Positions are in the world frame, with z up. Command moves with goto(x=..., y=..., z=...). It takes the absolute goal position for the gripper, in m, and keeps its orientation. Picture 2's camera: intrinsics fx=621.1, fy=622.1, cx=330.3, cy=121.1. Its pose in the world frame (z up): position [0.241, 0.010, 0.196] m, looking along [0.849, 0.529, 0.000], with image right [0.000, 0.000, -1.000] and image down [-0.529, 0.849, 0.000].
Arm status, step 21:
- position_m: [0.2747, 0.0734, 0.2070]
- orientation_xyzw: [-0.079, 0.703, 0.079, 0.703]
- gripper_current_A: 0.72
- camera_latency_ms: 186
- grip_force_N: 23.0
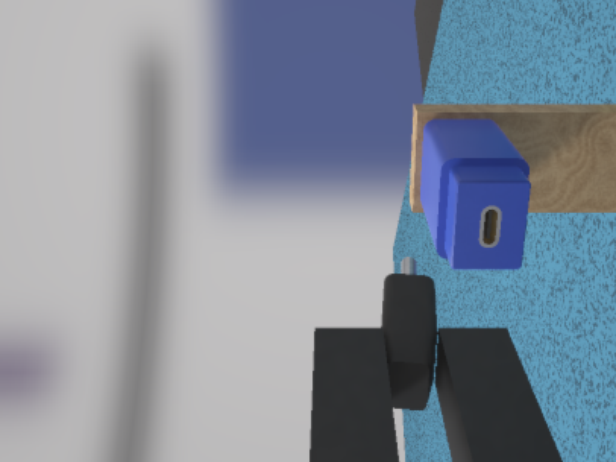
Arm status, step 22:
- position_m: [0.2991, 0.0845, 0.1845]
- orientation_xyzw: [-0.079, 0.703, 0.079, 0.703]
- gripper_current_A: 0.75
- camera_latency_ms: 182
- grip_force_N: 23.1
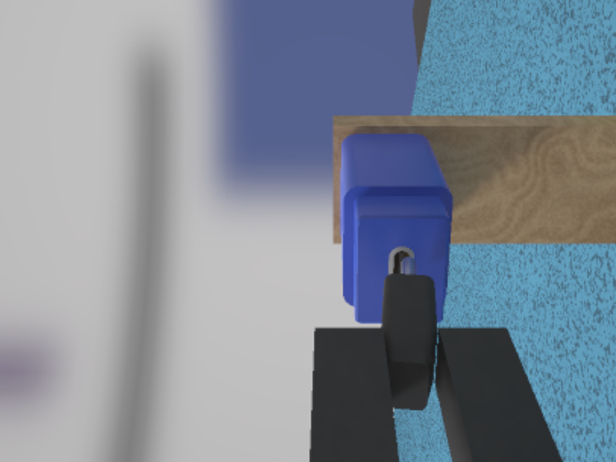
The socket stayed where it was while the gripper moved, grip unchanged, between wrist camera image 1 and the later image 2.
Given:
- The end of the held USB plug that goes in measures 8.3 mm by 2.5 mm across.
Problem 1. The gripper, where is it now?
[0.2991, 0.0845, 0.1845]
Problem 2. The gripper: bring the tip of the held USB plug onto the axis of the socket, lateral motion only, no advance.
goto(x=0.2989, y=0.0855, z=0.1854)
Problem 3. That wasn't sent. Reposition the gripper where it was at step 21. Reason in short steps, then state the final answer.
Now at [0.2991, 0.0845, 0.1845]
Move by [-0.0244, -0.0111, 0.0225]
x: 0.2991 - 0.0244 = 0.2747
y: 0.0845 - 0.0111 = 0.0734
z: 0.1845 + 0.0225 = 0.2070
=> goto(x=0.2747, y=0.0734, z=0.2070)
